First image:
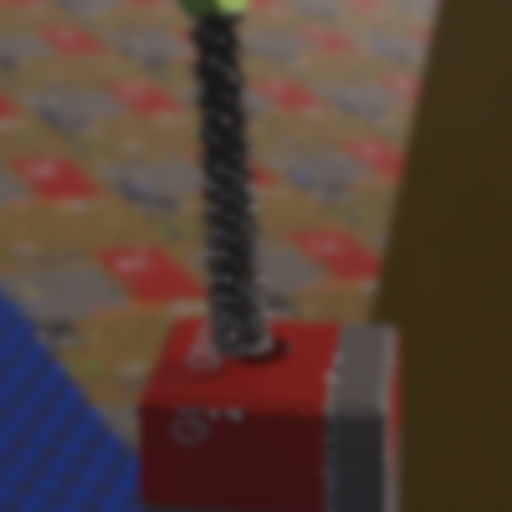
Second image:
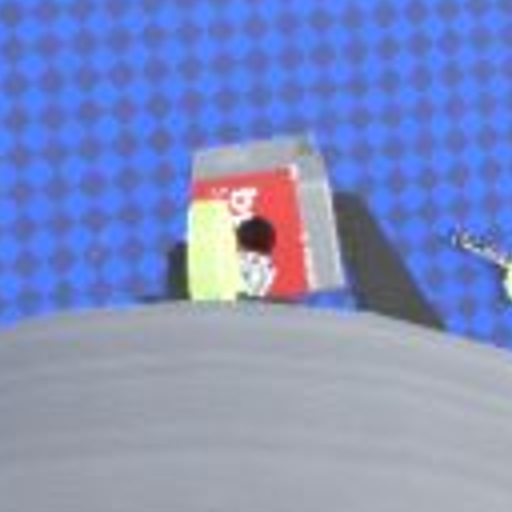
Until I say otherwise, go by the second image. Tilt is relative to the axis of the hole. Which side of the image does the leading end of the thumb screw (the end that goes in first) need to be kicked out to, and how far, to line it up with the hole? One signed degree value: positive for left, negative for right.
7°
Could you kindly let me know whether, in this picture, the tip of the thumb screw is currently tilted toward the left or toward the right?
The tip is tilted toward the right.
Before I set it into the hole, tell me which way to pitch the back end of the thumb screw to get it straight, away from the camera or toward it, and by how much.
Away from the camera by 15°
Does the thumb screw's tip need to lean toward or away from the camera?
It needs to lean toward the camera.
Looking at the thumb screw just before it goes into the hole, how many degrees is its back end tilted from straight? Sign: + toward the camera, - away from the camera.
+15°
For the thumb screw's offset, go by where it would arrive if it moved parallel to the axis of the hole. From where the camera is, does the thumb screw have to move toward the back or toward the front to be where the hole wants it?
front
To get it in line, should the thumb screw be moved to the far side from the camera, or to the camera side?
To the camera side, 4.6 mm.
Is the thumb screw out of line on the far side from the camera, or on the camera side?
On the far side from the camera, 4.6 mm.
